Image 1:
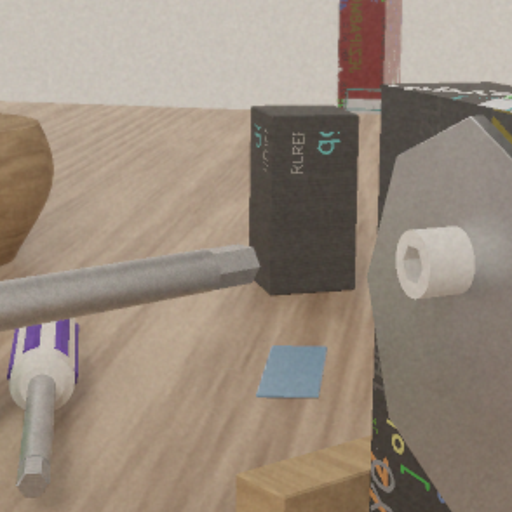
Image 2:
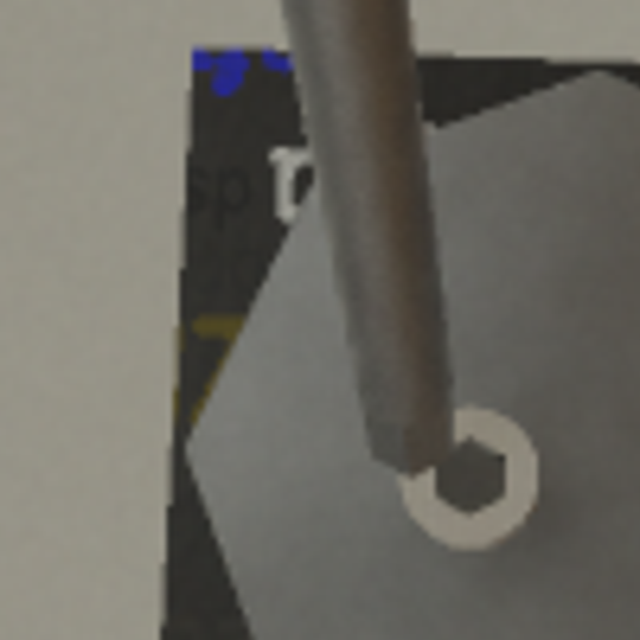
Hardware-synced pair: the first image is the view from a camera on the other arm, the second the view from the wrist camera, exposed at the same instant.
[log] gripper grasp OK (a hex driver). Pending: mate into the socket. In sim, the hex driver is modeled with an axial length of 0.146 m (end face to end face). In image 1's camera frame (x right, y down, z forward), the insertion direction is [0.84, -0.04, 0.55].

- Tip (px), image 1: [247, 263]
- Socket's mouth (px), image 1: [412, 264]
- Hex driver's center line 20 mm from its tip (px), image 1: [161, 278]
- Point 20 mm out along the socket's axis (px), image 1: [320, 274]
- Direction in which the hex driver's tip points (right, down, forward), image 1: [0.59, -0.06, 0.81]
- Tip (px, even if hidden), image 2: [413, 439]
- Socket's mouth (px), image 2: [469, 476]
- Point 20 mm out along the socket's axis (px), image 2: [462, 457]
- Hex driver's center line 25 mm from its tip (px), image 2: [389, 287]
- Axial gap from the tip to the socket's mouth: 34.8 mm
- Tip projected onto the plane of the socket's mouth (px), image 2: [434, 474]
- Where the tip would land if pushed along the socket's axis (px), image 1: [413, 247]

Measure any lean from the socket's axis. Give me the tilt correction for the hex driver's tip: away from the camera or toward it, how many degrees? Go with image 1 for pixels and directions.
Toward the camera, 21°

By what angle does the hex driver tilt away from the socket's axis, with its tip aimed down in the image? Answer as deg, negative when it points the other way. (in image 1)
-4

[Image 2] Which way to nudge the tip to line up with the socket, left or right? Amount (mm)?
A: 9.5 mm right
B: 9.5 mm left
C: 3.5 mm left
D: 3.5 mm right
D
